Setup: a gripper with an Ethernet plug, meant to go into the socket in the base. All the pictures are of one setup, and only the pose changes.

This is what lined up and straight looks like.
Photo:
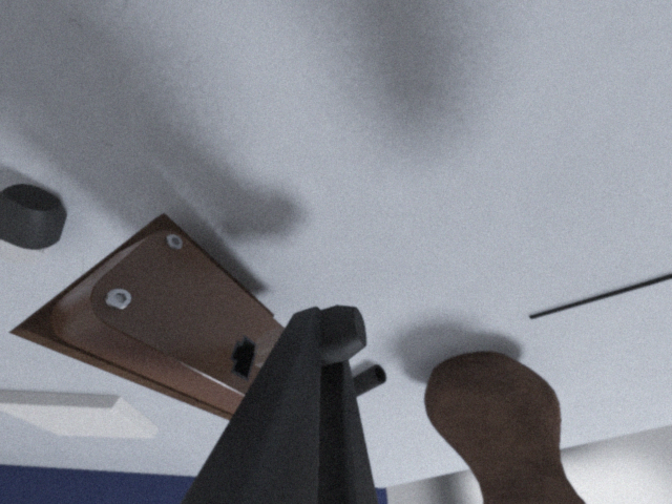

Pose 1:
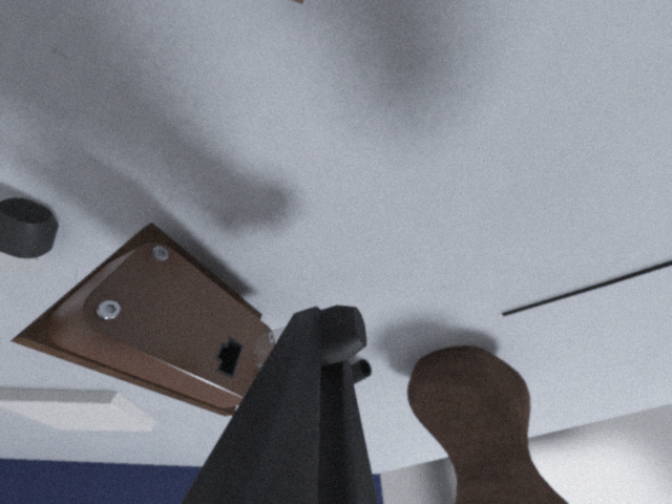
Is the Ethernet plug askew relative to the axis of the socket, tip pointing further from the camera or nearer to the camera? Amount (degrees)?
0 deg
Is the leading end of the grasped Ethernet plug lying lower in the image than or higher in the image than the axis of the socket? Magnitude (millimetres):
lower, 1.6 mm
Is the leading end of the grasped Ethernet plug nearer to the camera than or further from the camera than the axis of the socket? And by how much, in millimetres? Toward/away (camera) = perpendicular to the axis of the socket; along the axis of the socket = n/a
nearer, 4.0 mm
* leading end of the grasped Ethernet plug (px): (265, 352)
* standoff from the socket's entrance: 19.7 mm

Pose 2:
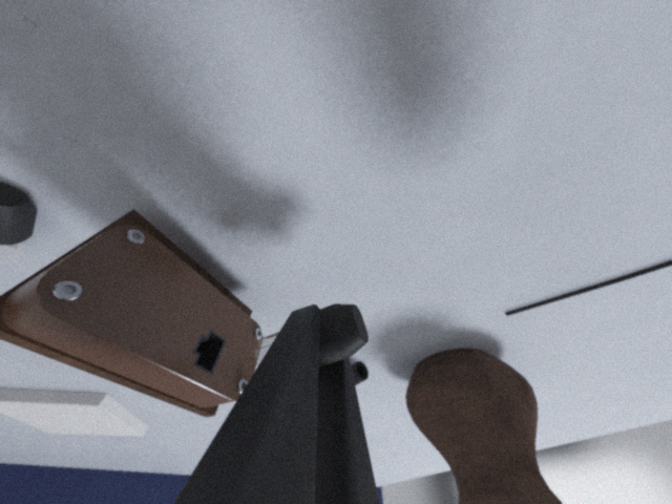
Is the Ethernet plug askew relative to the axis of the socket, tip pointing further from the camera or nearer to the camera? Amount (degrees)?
0 deg
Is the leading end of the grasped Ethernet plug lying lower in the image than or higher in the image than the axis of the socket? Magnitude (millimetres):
lower, 6.7 mm
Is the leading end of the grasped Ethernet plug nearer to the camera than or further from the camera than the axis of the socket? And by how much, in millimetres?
further, 4.0 mm
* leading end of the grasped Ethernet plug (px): (266, 355)
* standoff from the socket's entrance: 20.7 mm

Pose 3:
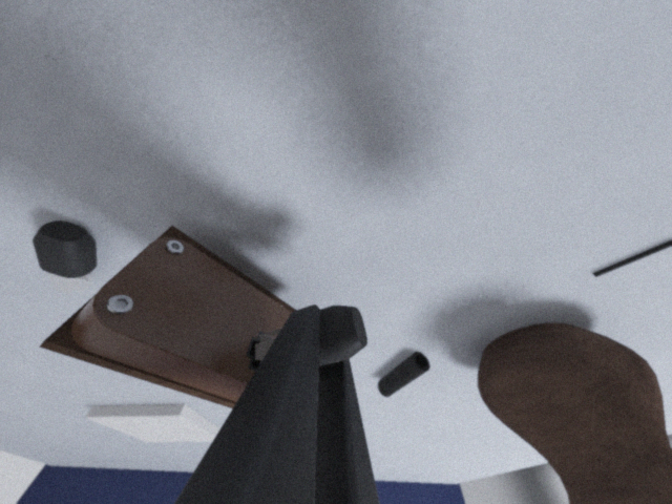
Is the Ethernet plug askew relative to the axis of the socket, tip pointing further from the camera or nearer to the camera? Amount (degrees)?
nearer, 9 deg
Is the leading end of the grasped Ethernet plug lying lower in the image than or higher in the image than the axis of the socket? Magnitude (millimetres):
0.0 mm
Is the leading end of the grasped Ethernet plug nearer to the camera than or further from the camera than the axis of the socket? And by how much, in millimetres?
0.0 mm
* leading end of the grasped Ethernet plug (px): (266, 352)
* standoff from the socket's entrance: 1.2 mm

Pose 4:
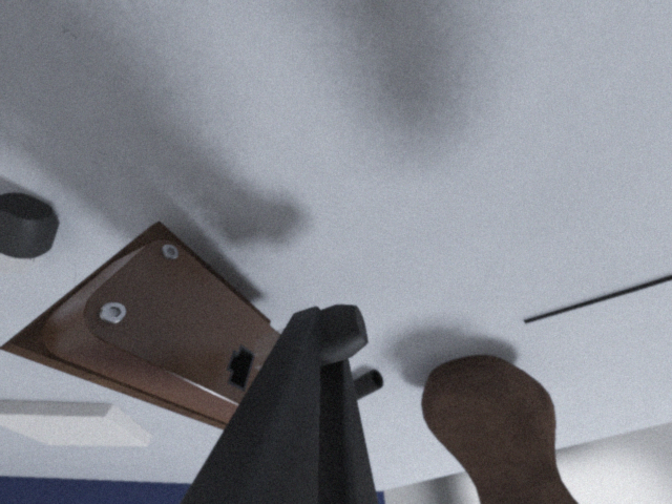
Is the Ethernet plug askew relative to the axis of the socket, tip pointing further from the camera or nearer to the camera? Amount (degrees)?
nearer, 2 deg
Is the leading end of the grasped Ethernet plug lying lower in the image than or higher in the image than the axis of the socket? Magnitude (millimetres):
higher, 2.0 mm
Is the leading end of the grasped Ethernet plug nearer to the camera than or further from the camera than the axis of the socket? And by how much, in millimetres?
nearer, 1.2 mm
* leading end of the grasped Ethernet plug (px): (263, 354)
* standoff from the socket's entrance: 10.8 mm

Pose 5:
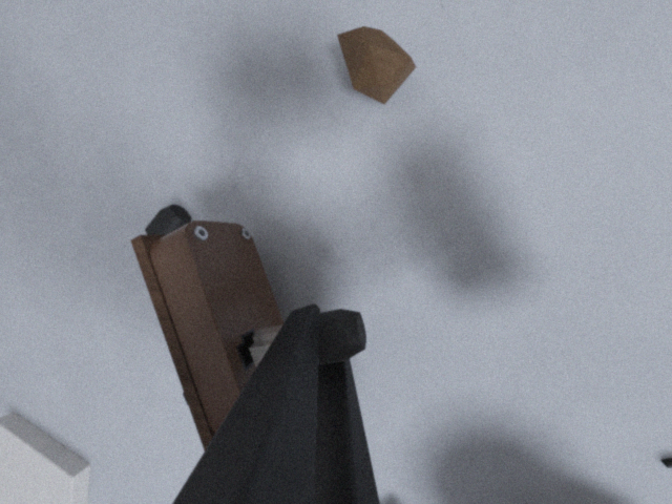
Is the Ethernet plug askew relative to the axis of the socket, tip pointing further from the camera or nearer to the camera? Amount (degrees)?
nearer, 5 deg
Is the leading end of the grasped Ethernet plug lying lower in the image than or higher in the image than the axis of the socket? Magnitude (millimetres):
lower, 0.1 mm
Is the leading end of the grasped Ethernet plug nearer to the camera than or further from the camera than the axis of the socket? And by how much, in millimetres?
0.0 mm
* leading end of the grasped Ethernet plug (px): (260, 347)
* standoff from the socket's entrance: 3.3 mm

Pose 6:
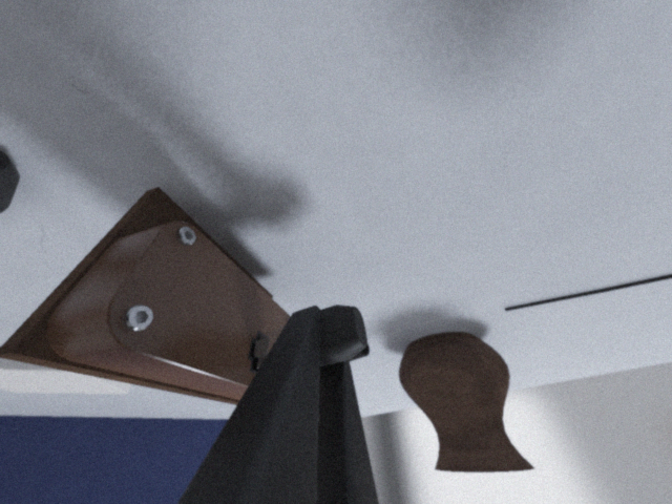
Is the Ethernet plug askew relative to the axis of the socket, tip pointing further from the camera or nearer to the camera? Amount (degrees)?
further, 7 deg
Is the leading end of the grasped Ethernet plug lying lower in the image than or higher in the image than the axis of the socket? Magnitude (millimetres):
higher, 0.1 mm
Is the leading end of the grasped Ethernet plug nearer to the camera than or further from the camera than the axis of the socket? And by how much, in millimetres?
0.0 mm
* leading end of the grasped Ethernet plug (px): (265, 352)
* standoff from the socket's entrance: 1.9 mm
